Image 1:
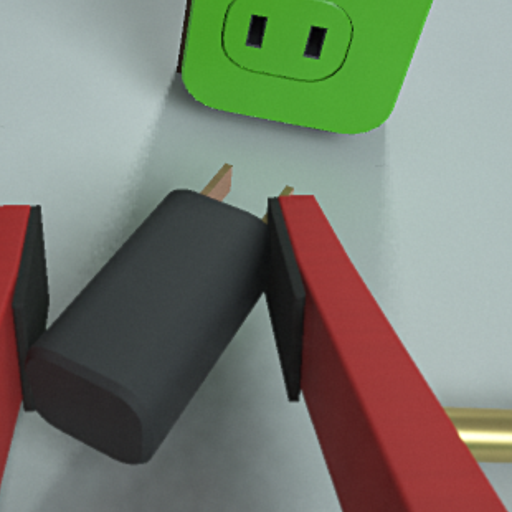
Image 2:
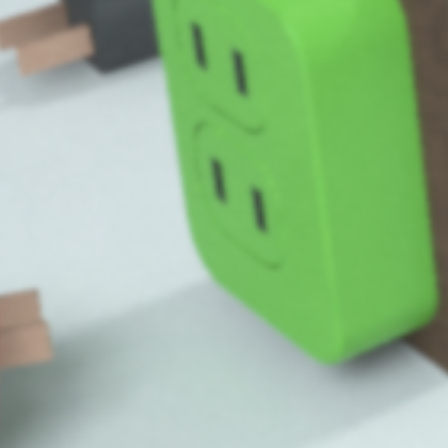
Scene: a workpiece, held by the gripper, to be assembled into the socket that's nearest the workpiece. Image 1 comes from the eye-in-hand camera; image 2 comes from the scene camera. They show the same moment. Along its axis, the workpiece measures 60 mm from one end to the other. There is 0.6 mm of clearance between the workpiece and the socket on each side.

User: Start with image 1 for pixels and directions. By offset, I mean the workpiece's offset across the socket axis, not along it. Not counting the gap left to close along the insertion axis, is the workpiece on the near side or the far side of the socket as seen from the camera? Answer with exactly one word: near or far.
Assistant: far
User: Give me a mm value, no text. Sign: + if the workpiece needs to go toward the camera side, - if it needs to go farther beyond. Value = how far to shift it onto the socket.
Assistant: 9
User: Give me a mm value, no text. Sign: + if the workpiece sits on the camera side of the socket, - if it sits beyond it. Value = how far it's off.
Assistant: -9
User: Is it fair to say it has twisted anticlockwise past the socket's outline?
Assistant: Yes
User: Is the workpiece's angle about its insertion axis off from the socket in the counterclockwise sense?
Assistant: Yes.
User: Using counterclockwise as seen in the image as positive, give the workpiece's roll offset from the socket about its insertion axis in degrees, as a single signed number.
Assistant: 7
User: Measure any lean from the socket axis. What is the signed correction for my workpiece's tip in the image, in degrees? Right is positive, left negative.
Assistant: -20°
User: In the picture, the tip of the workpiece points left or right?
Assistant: right
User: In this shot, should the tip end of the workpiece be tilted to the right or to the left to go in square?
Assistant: It should be tilted to the left.
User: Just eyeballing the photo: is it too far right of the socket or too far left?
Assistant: It's too far left.
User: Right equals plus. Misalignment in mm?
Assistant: -1 mm
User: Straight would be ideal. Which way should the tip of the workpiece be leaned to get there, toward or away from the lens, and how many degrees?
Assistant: Toward the lens, 4°
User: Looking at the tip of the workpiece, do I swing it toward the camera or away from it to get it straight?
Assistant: Toward
